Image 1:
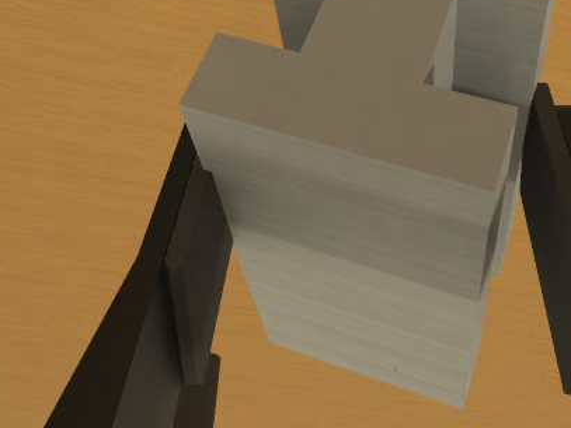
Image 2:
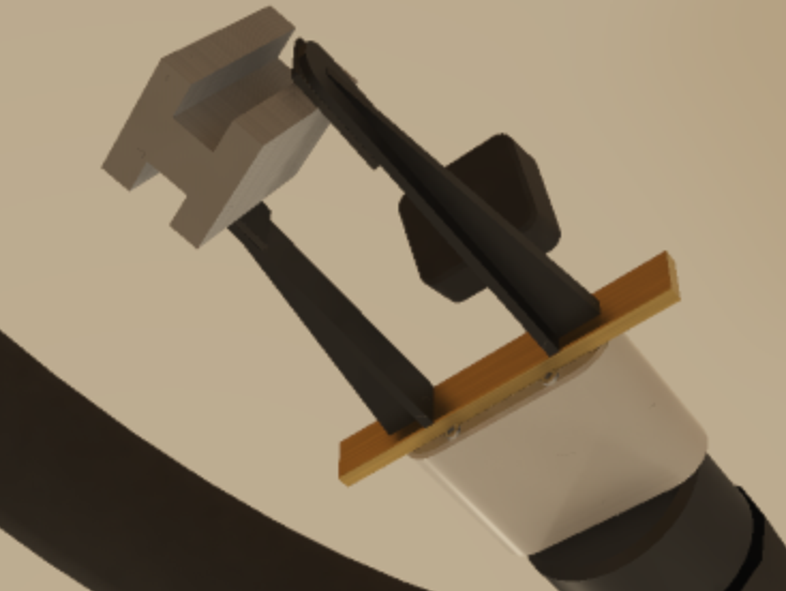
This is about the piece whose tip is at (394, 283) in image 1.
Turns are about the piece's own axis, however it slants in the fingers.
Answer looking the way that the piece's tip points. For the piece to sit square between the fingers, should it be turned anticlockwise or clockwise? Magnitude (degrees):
18° anticlockwise
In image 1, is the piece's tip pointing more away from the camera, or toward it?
Away
